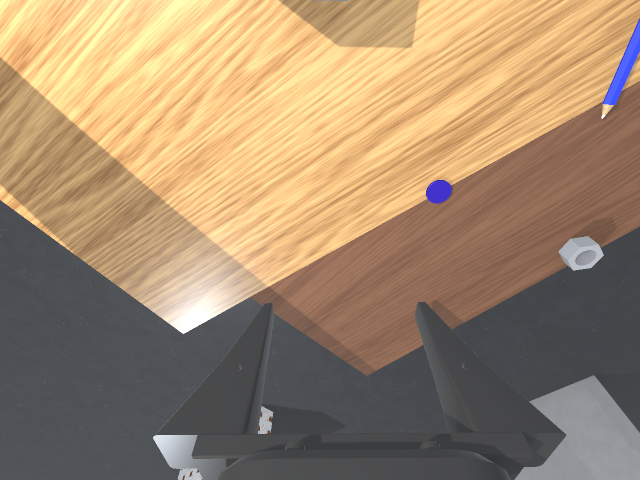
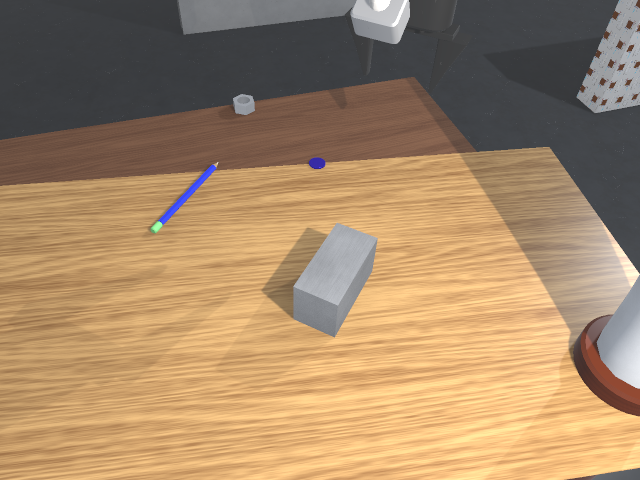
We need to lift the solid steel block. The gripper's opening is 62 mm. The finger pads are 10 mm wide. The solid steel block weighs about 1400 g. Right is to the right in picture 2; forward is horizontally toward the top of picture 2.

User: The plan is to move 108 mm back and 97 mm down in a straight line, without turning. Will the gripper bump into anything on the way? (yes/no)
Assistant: no
